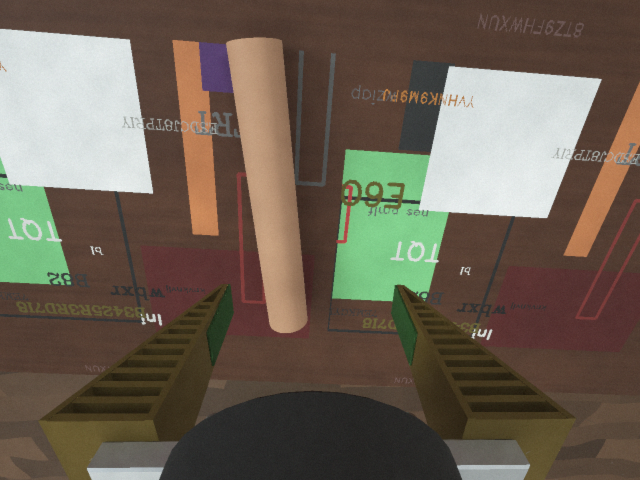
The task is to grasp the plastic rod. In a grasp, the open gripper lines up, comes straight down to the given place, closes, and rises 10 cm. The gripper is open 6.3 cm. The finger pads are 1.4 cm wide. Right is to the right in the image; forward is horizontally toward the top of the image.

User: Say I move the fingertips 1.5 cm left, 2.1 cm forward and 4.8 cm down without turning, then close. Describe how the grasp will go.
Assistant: It slips out as the fingers close.

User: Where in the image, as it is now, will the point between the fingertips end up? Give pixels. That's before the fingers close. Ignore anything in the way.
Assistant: [284, 209]

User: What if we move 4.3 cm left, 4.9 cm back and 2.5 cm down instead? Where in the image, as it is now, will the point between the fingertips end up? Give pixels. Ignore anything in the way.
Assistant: [233, 348]

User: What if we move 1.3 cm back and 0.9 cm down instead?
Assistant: [313, 311]

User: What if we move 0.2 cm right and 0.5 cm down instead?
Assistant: [317, 291]

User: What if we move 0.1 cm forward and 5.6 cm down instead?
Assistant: [313, 237]
